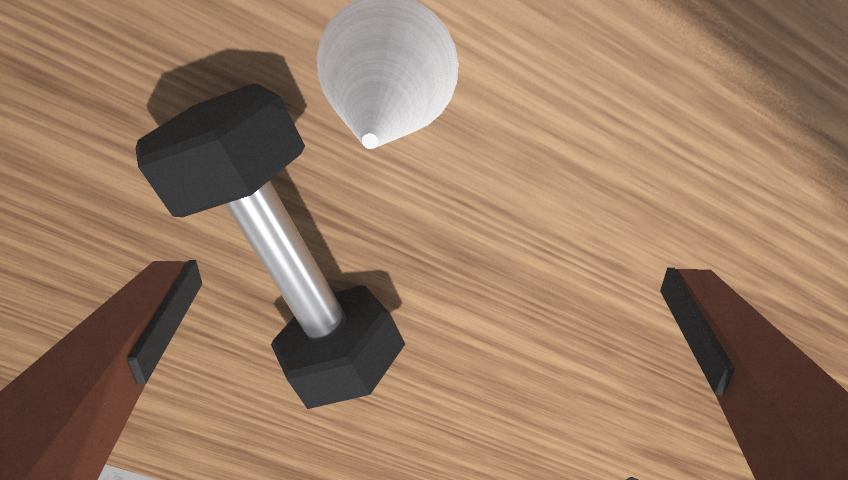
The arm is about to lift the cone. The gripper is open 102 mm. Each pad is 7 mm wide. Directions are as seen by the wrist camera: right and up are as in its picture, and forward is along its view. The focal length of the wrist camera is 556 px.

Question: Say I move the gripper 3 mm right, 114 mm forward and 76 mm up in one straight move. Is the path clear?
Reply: Yes
